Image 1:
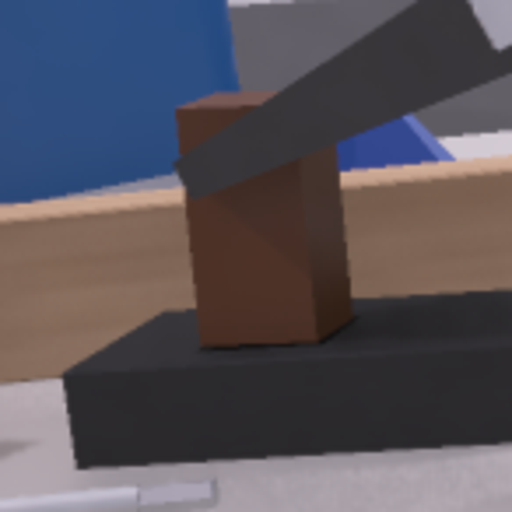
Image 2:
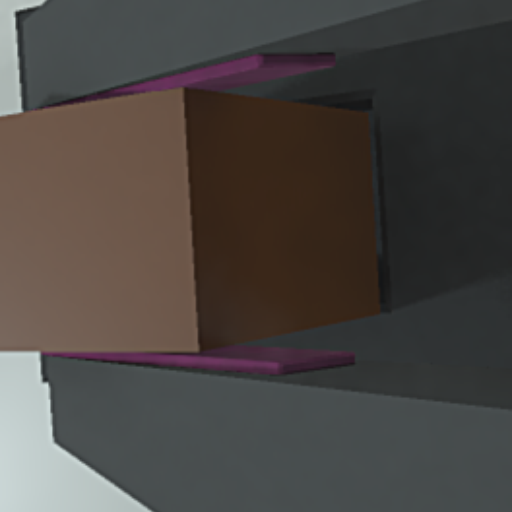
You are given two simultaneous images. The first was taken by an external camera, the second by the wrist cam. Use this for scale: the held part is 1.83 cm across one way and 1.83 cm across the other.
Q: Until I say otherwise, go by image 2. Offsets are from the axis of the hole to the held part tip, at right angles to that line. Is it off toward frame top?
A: No
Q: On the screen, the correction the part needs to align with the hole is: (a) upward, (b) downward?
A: (a) upward
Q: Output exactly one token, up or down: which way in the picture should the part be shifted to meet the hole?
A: up
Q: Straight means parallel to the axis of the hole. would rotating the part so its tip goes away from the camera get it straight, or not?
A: no
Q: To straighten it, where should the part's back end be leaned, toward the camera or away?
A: It should be leaned away from the camera.
